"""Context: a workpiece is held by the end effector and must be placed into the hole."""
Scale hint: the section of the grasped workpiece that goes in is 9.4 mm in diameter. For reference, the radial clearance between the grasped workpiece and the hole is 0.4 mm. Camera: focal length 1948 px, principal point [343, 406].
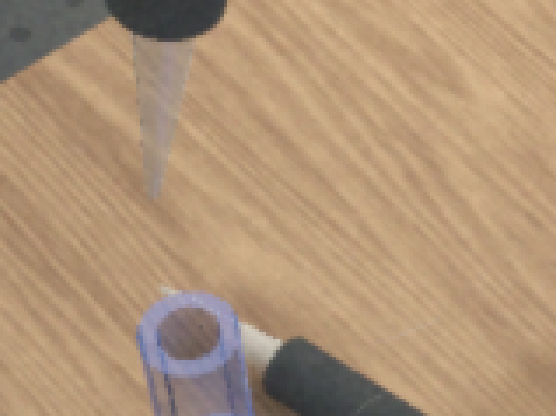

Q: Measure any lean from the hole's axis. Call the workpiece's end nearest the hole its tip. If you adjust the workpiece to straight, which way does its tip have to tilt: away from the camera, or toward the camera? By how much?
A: Away from the camera, 2 degrees
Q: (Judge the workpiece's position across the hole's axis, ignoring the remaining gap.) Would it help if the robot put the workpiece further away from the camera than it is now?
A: No
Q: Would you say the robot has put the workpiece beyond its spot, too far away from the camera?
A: Yes
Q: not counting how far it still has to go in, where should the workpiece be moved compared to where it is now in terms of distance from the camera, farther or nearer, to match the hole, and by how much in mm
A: nearer, 2.4 mm
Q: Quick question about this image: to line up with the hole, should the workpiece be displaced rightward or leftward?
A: It should be displaced rightward.
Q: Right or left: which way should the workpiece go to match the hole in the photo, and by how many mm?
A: Right, 1.2 mm
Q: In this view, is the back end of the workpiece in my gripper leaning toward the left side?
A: No
